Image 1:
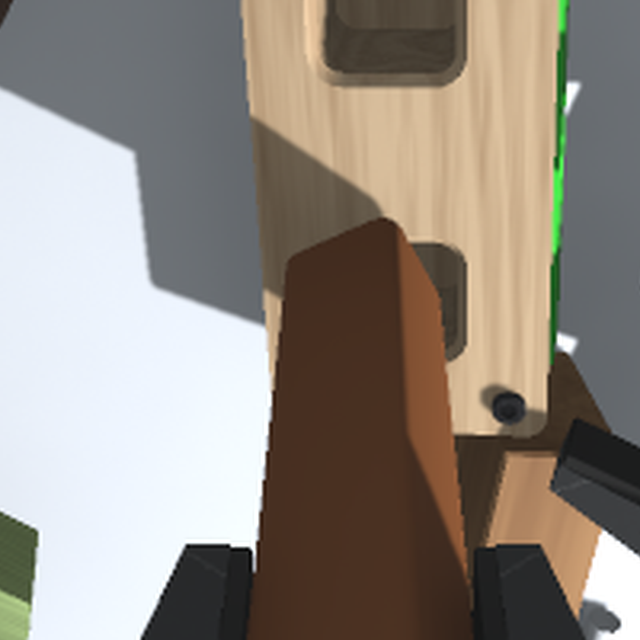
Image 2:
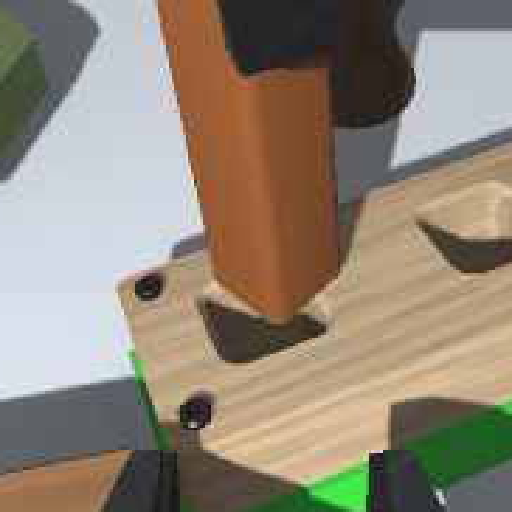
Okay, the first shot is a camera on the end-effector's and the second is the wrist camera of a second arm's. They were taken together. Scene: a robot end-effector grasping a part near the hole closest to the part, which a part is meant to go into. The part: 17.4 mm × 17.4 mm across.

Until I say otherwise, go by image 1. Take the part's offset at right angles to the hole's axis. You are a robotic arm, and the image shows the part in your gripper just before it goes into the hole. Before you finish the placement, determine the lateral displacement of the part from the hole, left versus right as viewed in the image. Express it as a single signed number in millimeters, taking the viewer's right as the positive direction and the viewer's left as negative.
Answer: -5 mm
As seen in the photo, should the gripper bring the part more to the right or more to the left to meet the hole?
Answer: It should bring it more to the right.
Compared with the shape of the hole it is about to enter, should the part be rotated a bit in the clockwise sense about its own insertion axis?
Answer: Yes
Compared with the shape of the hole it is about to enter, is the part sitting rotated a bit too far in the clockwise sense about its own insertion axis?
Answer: No
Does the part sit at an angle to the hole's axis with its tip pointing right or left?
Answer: Left
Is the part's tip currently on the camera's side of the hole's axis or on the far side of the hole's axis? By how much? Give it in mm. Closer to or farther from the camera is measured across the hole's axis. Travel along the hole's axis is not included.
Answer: Camera's side, 4 mm
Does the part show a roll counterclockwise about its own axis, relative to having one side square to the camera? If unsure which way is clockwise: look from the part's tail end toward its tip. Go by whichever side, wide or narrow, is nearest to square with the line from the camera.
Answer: Yes
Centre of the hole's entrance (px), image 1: [393, 301]
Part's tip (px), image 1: [363, 284]
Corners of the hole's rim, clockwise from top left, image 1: [327, 244], [456, 247], [457, 357], [332, 352]
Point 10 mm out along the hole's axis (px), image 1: [386, 342]
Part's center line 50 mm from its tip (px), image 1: [363, 547]
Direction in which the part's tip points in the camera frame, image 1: [0.00, -0.40, 0.91]
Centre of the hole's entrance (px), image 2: [263, 306]
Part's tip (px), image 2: [277, 271]
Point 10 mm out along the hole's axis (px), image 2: [255, 264]
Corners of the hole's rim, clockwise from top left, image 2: [198, 290], [292, 256], [332, 323], [230, 362]
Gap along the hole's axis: 3 mm
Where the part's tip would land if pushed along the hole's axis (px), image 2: [279, 283]
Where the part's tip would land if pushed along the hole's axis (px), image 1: [365, 273]
